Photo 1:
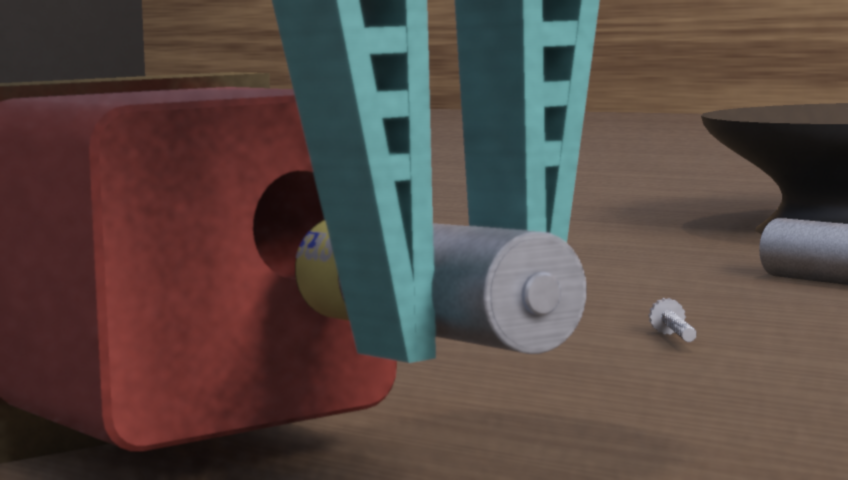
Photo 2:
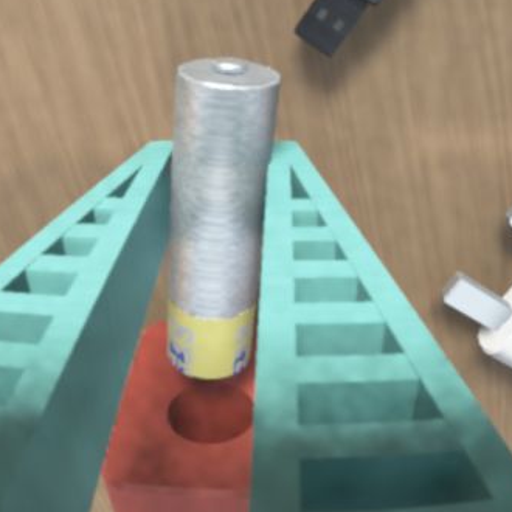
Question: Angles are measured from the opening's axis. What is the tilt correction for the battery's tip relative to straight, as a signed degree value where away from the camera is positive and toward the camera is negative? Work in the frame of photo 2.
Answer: -3.9°

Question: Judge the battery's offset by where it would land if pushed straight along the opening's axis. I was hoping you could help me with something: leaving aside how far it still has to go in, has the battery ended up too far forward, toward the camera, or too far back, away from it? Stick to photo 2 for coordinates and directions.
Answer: back

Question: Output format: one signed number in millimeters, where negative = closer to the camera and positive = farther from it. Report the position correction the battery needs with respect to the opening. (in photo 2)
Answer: -5.3

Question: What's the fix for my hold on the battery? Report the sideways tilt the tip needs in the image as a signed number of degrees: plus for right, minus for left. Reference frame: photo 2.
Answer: 5.9°

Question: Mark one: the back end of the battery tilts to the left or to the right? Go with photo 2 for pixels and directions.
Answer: right

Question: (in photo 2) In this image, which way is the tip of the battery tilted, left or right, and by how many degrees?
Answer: Left, 5.9 degrees
